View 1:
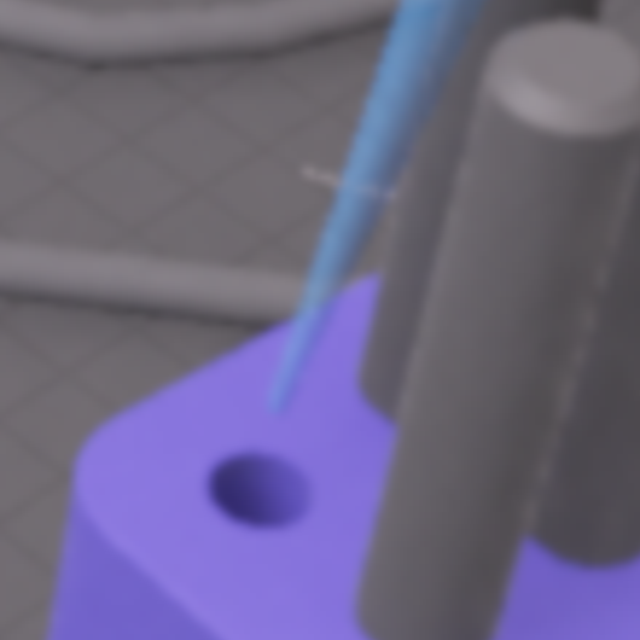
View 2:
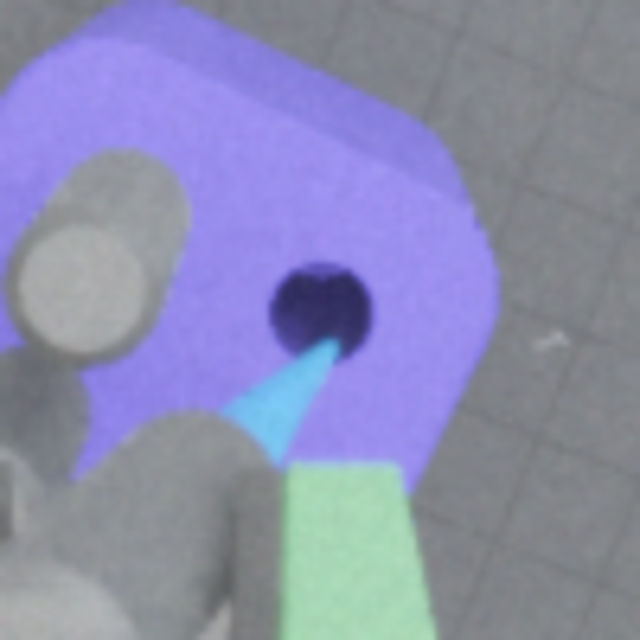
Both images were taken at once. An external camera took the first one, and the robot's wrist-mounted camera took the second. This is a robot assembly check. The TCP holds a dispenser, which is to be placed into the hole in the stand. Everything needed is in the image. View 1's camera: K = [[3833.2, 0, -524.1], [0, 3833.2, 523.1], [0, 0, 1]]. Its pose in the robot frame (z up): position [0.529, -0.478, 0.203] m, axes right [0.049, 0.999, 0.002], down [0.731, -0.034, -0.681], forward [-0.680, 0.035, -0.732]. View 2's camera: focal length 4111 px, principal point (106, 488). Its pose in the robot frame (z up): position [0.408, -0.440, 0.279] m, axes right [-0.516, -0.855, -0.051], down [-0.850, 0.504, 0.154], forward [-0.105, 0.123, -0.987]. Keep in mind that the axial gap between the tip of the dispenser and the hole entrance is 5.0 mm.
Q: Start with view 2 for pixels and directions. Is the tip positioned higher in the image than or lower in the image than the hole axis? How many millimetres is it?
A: lower, 1.5 mm

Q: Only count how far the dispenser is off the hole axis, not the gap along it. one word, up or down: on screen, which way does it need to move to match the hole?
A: up

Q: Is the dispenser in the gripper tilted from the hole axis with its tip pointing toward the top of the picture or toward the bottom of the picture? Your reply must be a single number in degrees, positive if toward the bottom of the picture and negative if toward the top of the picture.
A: 0

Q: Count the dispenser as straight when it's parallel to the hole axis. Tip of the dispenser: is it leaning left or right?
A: Right.

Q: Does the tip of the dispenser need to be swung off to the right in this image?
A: No.

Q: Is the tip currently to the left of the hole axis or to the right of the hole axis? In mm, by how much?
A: right, 0.4 mm

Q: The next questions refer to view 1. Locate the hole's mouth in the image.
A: (259, 490)

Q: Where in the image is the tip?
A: (276, 408)

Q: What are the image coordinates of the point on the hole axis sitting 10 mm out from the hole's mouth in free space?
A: (288, 361)

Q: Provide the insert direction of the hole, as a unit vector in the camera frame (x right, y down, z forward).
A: [0.00, 0.68, 0.73]

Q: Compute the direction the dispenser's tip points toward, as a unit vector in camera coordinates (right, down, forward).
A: [-0.11, 0.64, 0.76]

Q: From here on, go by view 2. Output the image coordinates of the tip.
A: (328, 350)

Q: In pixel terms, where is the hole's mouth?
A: (321, 313)

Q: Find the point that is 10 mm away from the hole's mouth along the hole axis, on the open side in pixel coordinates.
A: (321, 334)

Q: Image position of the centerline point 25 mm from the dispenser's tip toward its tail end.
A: (268, 415)

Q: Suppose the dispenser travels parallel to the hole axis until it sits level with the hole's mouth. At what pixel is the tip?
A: (328, 339)

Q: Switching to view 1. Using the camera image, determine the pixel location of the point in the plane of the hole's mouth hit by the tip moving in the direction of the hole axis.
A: (262, 471)

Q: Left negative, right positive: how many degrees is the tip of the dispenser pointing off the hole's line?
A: -7°

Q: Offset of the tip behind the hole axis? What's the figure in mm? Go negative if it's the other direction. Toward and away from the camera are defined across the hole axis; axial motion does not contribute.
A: 1.5
